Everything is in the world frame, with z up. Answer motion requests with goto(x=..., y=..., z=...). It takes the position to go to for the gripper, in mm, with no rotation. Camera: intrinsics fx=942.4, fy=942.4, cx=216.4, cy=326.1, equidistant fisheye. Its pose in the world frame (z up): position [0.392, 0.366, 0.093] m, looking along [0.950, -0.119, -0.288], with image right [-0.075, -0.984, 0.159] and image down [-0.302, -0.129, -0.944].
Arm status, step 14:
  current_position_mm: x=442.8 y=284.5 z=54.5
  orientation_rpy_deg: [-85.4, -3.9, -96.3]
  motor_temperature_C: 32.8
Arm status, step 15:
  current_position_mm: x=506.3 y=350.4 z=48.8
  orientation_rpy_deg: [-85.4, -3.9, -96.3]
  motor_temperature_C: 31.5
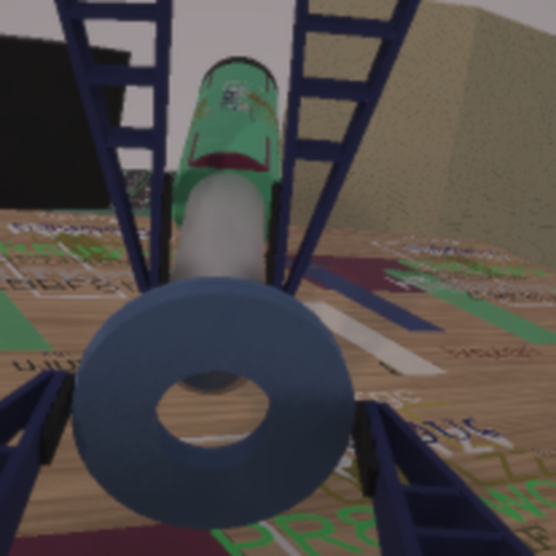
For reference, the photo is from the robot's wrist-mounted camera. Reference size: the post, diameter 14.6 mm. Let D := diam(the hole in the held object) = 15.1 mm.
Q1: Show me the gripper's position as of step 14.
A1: x=442.8 y=284.5 z=54.5

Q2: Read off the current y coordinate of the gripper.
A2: 350.4
